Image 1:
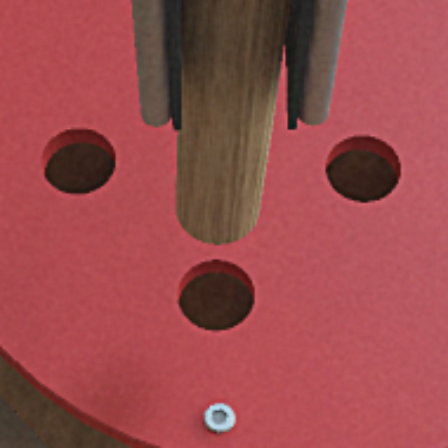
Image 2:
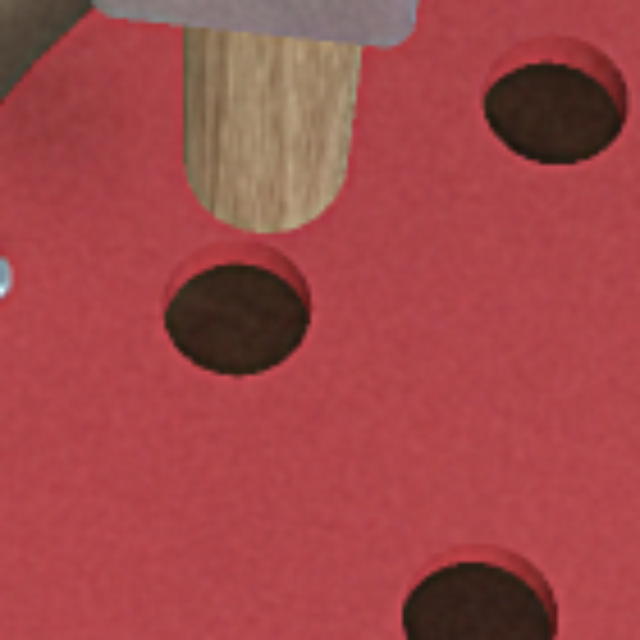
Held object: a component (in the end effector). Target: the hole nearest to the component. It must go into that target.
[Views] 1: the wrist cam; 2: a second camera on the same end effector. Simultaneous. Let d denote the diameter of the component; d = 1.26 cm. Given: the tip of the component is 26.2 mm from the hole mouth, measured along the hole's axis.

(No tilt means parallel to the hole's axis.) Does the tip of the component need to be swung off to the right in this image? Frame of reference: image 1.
Yes.
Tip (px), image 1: (217,206)
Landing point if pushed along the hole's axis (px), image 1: (215,284)
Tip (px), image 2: (265,157)
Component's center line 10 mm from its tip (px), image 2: (269,93)
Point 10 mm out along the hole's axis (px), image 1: (216,268)
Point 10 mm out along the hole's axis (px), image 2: (238,253)
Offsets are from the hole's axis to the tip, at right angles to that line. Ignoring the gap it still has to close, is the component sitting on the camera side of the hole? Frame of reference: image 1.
No
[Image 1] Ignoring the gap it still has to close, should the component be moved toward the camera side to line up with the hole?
Yes
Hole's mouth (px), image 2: (236,307)
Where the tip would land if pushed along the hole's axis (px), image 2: (259,309)
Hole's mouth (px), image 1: (216,295)
